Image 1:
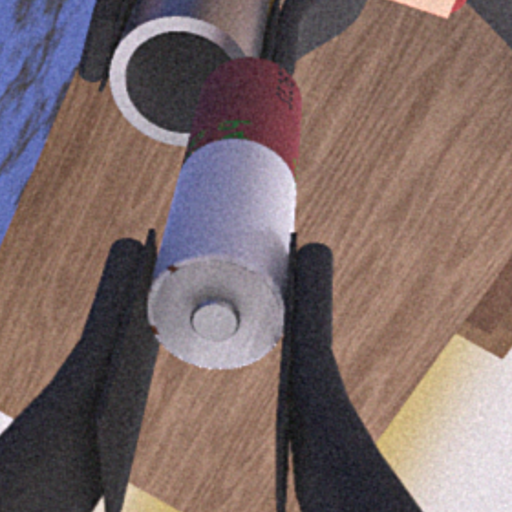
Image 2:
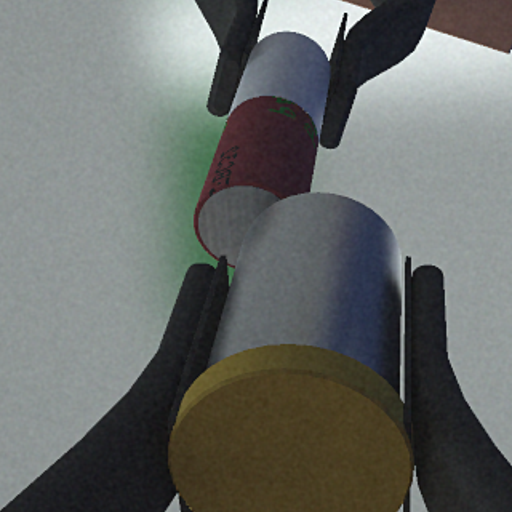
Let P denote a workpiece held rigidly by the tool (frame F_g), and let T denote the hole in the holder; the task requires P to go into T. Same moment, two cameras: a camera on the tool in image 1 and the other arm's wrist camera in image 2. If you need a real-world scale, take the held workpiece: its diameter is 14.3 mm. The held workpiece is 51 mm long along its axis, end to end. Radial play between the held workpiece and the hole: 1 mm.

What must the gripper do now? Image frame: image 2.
Swing the workpiece's tail end 3° away from the camera, pivoting on its leading end. Shift the workpiece 10.2 mm right. Then guide it straight in.
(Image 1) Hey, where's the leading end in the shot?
[251, 103]
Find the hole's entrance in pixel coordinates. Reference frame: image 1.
[182, 83]
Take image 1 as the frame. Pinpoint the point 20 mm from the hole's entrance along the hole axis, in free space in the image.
[161, 155]
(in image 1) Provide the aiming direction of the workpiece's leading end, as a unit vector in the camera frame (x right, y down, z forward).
[0.03, -0.49, 0.87]
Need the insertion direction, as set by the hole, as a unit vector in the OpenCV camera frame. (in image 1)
[0.05, -0.53, 0.84]
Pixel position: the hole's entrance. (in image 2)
[321, 263]
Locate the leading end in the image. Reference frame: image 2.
[247, 228]
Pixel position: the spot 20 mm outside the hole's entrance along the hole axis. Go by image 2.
[332, 190]
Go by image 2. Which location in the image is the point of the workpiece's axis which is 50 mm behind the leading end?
[289, 69]
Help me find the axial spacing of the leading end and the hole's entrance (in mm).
4.3 mm
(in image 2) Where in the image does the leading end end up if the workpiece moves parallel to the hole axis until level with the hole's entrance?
[242, 245]
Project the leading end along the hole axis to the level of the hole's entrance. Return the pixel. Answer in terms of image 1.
[253, 89]
